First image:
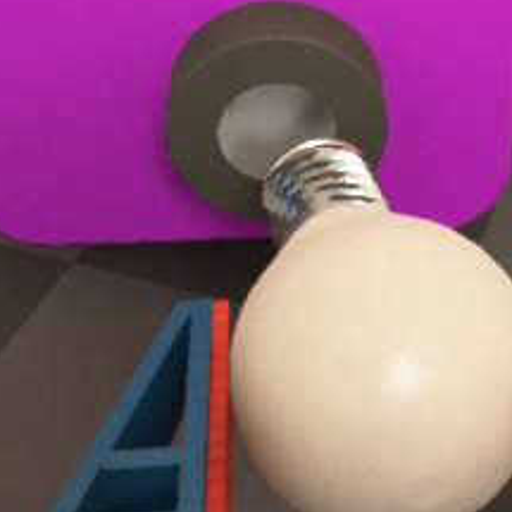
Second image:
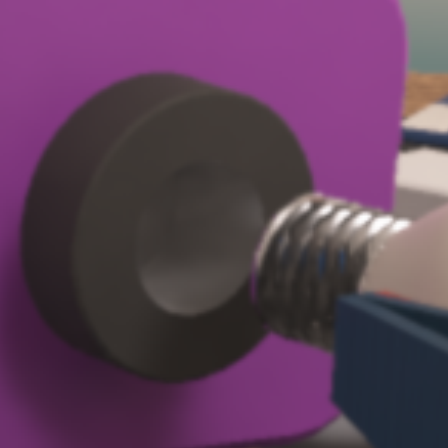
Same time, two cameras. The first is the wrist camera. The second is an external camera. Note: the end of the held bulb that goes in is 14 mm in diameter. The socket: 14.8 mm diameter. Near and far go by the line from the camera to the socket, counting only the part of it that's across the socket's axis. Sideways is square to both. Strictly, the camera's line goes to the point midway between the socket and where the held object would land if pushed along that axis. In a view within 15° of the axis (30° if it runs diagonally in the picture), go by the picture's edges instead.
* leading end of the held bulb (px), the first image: [317, 183]
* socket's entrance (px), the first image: [277, 133]
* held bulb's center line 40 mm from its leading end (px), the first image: [406, 431]
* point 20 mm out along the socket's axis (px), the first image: [280, 234]
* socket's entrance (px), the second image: [200, 237]
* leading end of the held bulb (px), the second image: [298, 265]
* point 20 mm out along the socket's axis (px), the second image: [330, 285]
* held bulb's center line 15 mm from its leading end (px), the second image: [420, 300]
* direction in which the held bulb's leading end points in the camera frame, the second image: [-0.78, -0.11, 0.62]
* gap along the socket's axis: 9.4 mm
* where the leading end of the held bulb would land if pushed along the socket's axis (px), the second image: [238, 243]
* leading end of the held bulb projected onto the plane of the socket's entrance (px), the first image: [314, 138]

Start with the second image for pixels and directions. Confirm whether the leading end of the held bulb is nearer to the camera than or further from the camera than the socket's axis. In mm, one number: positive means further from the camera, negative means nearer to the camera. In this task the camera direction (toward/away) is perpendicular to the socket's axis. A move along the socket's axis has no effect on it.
4.7

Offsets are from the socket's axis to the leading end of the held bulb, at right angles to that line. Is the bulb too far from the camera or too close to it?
Too far from the camera, by 4.7 mm.

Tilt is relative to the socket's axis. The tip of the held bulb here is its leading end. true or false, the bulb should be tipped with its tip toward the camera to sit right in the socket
false

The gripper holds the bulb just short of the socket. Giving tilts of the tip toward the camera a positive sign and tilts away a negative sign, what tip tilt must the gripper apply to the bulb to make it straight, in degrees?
-9°

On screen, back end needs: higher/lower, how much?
Lower, 3°

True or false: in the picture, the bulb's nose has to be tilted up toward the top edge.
True

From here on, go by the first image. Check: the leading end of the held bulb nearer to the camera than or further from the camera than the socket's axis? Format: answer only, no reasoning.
further

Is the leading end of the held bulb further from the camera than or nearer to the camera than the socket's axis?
further
